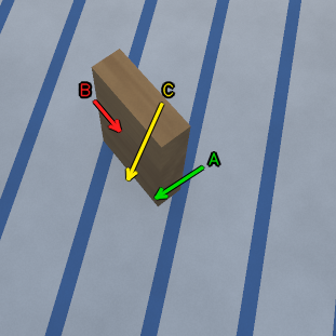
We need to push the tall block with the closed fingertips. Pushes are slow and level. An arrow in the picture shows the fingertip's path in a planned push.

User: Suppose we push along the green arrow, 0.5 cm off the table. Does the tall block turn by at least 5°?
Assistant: Yes.
